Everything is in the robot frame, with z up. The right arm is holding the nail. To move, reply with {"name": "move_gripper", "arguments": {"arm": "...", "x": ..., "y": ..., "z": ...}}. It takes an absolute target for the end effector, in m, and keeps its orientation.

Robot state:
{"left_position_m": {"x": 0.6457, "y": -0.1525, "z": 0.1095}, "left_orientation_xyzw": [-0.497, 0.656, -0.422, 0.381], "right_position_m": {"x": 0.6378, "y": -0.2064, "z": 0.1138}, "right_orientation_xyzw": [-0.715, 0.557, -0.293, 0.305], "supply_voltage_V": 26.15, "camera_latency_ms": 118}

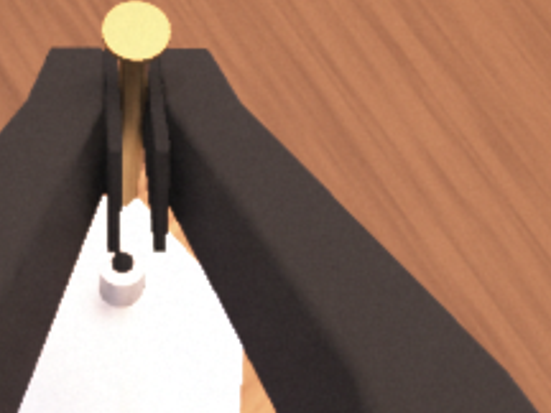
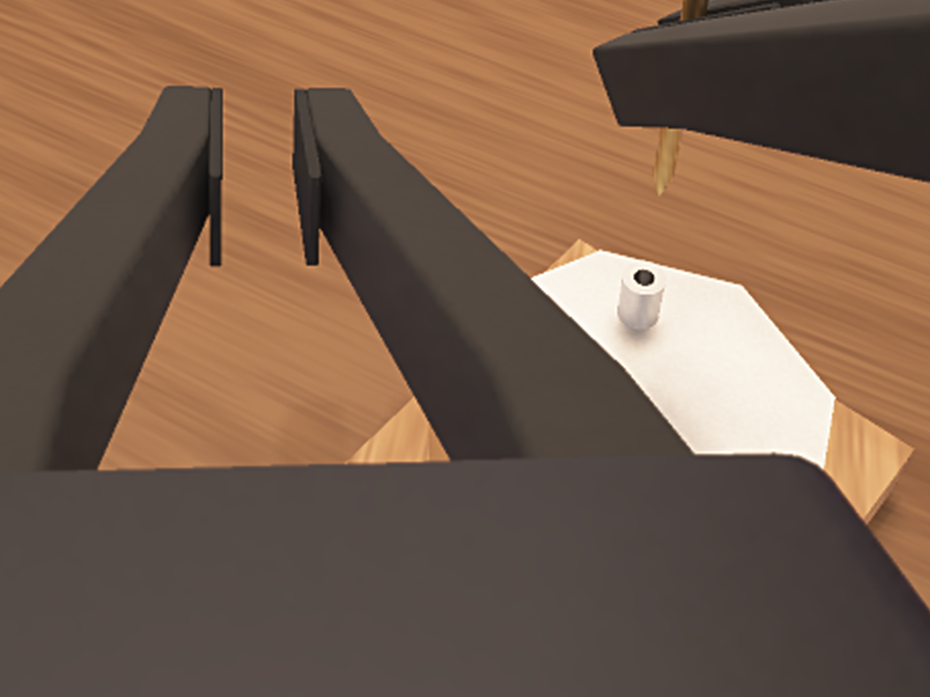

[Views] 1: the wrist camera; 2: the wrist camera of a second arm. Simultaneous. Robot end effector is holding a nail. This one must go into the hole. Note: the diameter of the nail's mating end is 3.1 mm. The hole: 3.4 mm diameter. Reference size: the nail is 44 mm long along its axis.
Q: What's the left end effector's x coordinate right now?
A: 0.6457
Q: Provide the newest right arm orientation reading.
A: [-0.715, 0.557, -0.293, 0.305]
